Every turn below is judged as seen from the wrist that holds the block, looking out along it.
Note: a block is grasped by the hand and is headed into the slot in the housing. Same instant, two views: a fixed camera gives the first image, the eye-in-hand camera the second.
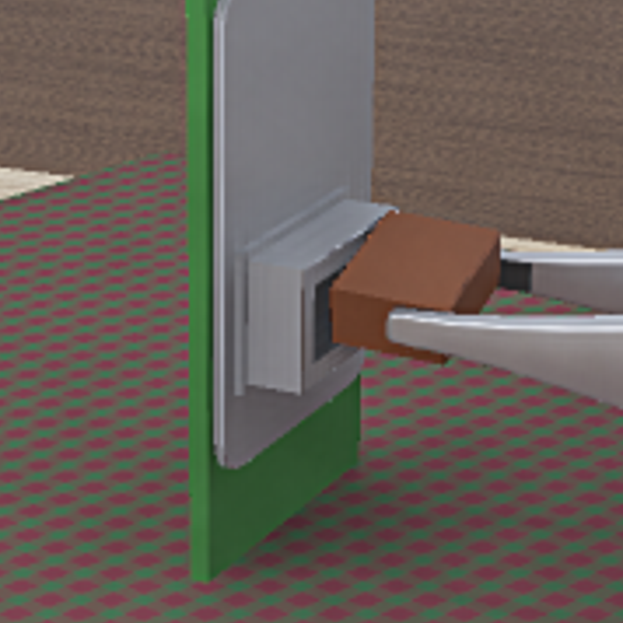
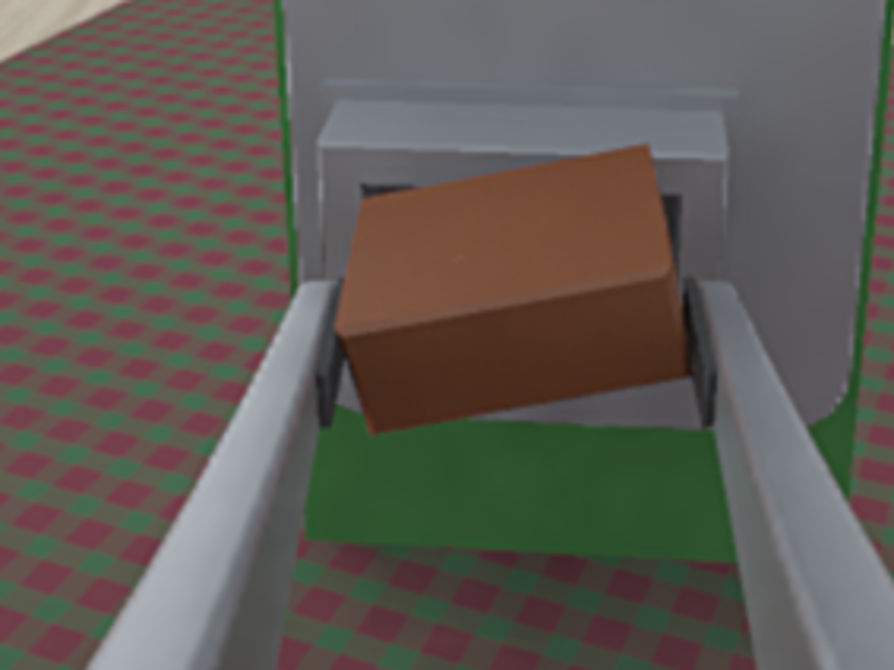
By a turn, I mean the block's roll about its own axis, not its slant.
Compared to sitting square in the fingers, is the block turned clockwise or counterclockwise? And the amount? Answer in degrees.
13 degrees counterclockwise
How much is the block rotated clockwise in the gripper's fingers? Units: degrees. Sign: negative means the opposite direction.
-13
